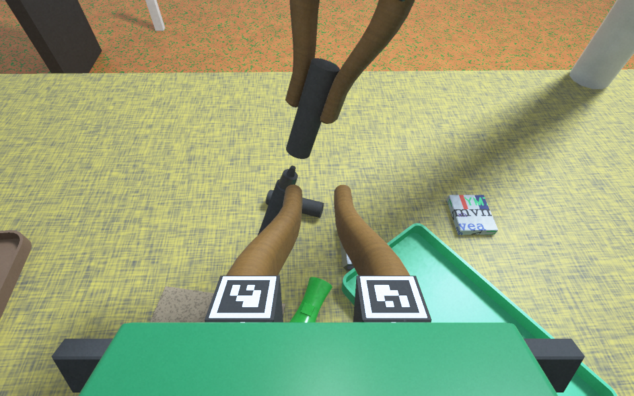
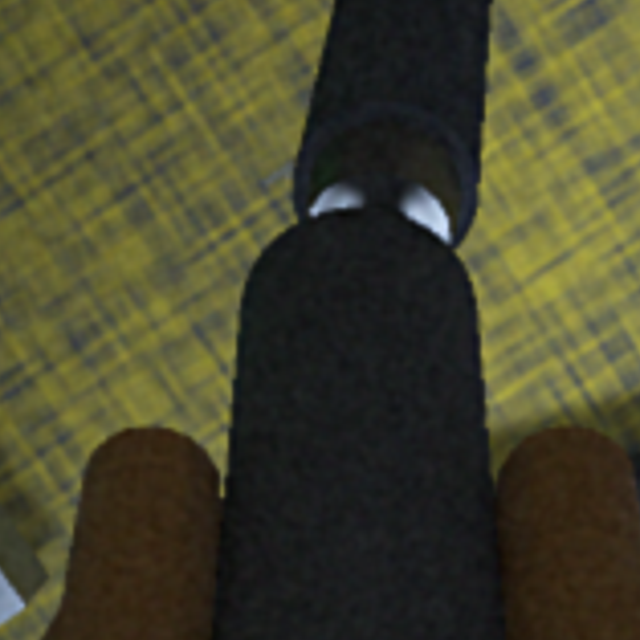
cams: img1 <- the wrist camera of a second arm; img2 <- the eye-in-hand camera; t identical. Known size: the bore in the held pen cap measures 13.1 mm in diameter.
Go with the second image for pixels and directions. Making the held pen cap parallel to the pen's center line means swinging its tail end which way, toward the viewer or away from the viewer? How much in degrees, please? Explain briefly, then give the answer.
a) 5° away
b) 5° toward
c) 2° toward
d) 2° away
If it were straight, the held pen cap would be seen about 23° from end-on
It's seen about 25° from end-on
Its tail end leans 25 - 23 = 2° away from the viewer, so its leading end points toward the viewer
Final answer: c
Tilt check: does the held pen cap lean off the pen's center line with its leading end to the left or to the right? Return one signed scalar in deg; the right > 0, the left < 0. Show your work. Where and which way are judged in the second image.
Leading end at (358, 315)
30 mm back along its center line: (358, 533)
If it were straight, that would be at (327, 514)
The difference has a component of 34.2 px to the right
At about 17.35 px/mm, that's 34.2 / 17.35 = 2.0 mm
Its tail end leans asin(2.0 / 30) = 4° that way, so its leading end points to the left
Final answer: -4
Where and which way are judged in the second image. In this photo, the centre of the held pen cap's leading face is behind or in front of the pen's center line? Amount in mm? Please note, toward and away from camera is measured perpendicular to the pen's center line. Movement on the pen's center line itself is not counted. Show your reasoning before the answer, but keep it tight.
The second image: leading end at (358, 315), pen at (372, 273)
The first image: leading end at (297, 151), pen at (293, 167)
Let g be the gap along the axis, d the offset away from the second image's camera, and s the offset to the right in the second image
s ≈ -0.5 mm
In the second image it looks 2.9 mm out along the axis: 0.37 g + 0.93 d = 2.9
In the first image it looks 10.1 mm out along the axis: 0.8 g + 0.55 d + 0.26 s = 10.1
Solving: g = 14.7 mm, d = -2.7 mm
Final answer: In front, 2.7 mm
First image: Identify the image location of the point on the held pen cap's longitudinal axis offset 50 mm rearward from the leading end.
(321, 76)
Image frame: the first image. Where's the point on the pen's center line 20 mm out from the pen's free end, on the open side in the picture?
(302, 143)
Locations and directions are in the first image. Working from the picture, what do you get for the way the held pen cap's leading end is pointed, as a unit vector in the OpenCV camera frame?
[-0.30, 0.73, 0.62]
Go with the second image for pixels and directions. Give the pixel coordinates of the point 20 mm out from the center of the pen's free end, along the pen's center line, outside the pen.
(355, 385)
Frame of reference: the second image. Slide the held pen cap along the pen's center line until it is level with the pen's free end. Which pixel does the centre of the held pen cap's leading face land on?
(371, 236)
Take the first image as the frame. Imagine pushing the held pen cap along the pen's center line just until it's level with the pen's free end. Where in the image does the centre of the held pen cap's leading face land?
(291, 169)
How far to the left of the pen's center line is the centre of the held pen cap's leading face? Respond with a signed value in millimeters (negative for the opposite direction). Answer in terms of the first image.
0.7
